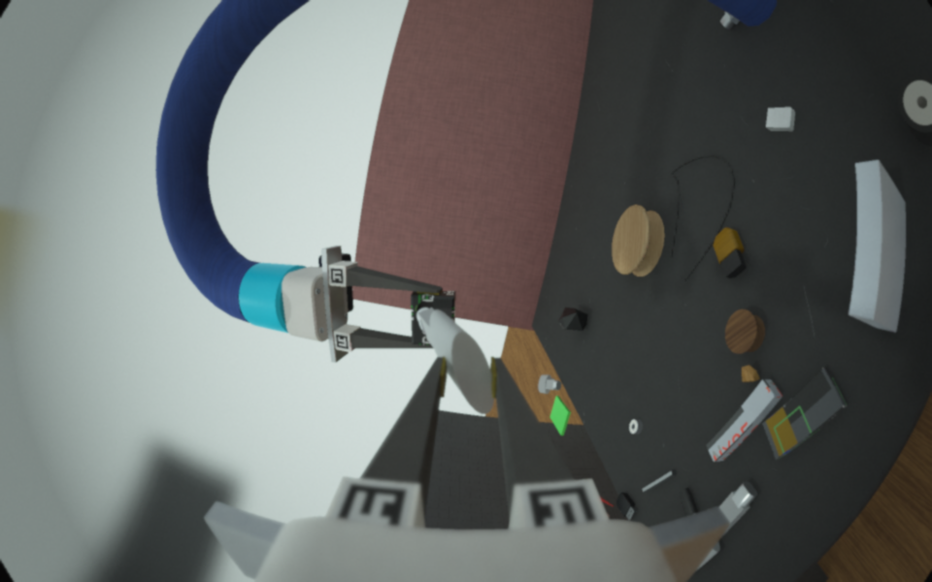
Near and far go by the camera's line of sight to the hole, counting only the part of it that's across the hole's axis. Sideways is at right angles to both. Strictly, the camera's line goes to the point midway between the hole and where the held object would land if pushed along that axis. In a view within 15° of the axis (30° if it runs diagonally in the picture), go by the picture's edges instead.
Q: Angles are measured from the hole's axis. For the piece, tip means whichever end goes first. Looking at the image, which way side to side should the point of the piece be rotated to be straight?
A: Right
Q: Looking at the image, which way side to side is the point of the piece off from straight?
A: Left
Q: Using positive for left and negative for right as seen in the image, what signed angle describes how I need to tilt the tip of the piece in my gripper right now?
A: -15°
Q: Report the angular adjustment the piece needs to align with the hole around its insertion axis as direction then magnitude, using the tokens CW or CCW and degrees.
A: CW 19
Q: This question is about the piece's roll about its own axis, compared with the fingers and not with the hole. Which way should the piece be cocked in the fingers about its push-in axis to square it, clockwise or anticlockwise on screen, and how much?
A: clockwise, 18°
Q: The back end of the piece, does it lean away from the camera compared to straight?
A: No
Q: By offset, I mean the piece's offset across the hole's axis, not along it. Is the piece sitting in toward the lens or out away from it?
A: in
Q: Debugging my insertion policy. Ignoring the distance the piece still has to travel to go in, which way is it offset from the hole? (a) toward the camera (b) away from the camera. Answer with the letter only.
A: a
